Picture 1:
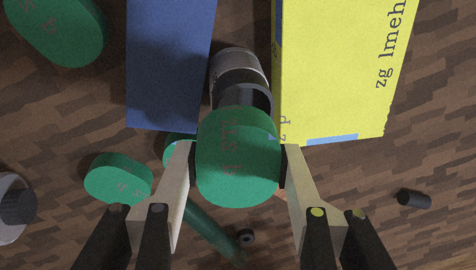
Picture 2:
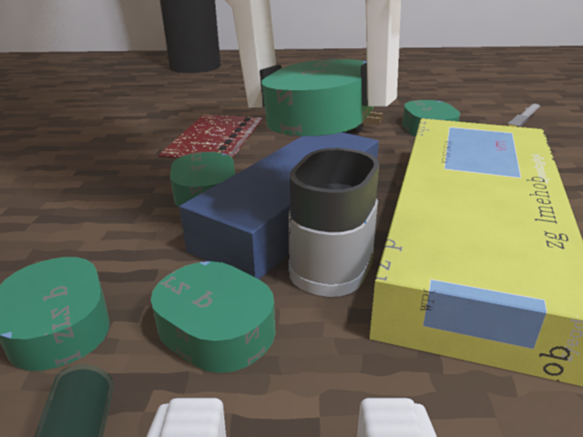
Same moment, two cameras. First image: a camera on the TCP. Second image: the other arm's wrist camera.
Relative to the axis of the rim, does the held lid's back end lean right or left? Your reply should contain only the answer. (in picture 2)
Left
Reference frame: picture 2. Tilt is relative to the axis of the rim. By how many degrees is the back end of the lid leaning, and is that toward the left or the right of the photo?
4°, toward the left.
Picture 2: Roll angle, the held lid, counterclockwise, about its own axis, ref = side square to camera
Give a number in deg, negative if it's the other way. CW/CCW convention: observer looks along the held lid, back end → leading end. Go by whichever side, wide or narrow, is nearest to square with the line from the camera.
-21
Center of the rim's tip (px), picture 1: (243, 119)
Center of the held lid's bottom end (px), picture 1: (237, 148)
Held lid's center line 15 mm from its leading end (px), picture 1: (237, 166)
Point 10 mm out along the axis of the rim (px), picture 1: (246, 129)
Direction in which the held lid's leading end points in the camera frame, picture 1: [-0.03, -0.58, 0.81]
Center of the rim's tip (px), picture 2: (335, 168)
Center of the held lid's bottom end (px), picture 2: (321, 114)
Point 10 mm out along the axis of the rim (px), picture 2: (336, 147)
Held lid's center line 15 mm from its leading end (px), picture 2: (319, 80)
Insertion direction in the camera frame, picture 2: [0.01, 0.86, 0.52]
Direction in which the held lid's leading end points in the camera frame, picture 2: [0.09, 0.87, 0.49]
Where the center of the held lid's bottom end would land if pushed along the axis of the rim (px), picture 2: (320, 167)
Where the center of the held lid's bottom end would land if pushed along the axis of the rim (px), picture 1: (232, 122)
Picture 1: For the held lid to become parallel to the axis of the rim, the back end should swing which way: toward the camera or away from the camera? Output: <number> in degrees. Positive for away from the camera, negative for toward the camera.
1
